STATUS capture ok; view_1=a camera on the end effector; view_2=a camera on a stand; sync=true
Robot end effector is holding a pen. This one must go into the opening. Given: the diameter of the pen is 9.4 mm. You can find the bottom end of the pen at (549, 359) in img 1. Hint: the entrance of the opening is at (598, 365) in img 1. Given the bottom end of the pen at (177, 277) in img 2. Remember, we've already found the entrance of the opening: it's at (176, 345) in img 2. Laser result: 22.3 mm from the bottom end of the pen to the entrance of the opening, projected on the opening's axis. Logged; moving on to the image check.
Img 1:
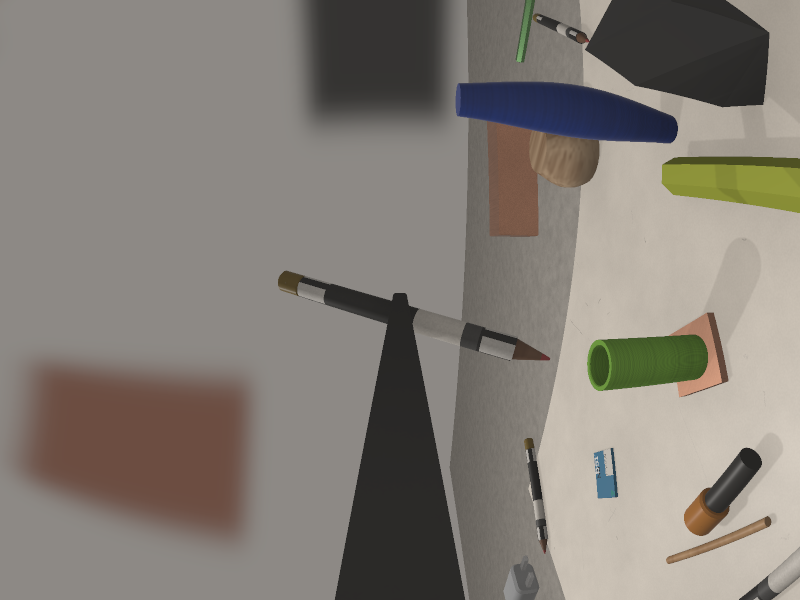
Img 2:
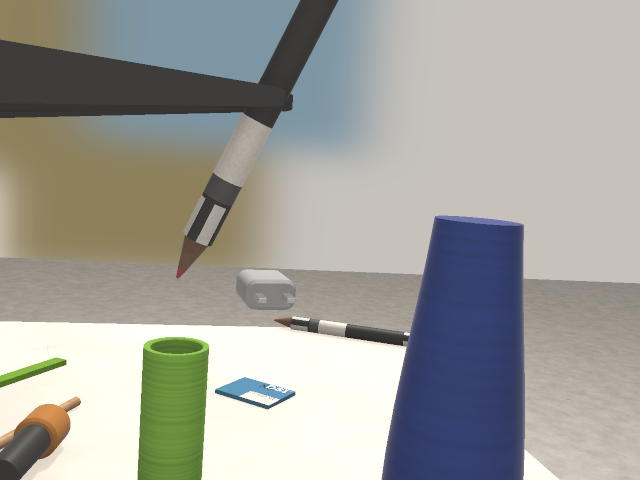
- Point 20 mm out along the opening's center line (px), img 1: (552, 368)
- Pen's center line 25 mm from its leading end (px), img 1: (485, 340)
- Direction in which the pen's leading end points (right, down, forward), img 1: [0.92, 0.26, -0.31]
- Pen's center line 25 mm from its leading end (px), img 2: (214, 205)
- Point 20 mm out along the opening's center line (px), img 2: (179, 282)
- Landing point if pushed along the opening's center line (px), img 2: (173, 349)
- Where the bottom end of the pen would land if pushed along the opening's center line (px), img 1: (601, 356)

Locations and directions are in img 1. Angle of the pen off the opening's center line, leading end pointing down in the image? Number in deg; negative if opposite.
+18

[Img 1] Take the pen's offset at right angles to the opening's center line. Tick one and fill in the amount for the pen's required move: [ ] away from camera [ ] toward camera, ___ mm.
Away from camera, 3 mm

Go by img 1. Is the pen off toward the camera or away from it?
toward

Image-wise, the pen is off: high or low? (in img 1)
High

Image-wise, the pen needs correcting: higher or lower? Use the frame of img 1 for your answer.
Lower

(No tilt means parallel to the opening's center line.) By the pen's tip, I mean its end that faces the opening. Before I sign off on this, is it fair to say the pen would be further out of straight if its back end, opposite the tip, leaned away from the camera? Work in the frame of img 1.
Yes

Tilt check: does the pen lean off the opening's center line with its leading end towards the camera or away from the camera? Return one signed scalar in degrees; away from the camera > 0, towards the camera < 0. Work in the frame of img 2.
+9

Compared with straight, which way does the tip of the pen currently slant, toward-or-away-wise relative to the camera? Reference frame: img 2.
Away from the camera

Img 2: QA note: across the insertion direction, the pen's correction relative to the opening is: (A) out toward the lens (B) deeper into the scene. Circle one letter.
B
